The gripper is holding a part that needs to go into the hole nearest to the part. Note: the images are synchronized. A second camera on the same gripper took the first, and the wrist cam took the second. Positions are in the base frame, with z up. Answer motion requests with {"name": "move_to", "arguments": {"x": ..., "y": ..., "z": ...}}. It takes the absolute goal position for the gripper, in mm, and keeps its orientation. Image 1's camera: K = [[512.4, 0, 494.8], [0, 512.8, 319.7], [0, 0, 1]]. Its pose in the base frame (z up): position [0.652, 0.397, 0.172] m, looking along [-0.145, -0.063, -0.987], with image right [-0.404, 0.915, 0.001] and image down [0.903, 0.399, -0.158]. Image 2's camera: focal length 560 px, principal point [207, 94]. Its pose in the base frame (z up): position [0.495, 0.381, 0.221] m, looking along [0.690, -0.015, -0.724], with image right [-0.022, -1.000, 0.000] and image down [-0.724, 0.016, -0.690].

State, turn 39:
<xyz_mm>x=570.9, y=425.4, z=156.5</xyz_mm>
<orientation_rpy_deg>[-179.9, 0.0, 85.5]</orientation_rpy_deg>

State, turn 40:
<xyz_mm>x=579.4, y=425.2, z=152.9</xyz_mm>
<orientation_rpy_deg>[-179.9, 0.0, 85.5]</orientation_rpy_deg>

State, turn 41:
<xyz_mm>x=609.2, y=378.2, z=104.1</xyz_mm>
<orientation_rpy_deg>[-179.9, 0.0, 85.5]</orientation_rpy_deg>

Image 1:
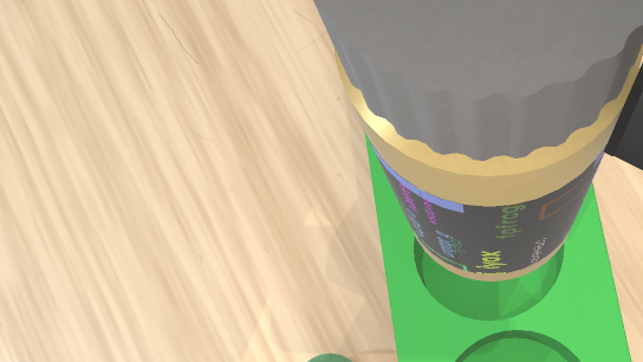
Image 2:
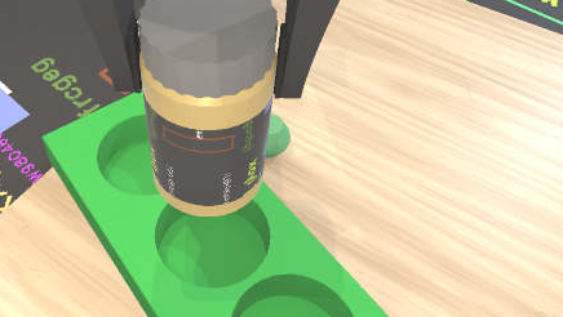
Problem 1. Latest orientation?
[-179.9, 0.0, 85.5]
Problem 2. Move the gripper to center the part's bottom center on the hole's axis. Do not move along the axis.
{"name": "move_to", "arguments": {"x": 608.0, "y": 376.5, "z": 104.1}}
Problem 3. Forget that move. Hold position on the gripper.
{"name": "move_to", "arguments": {"x": 609.2, "y": 378.2, "z": 104.1}}
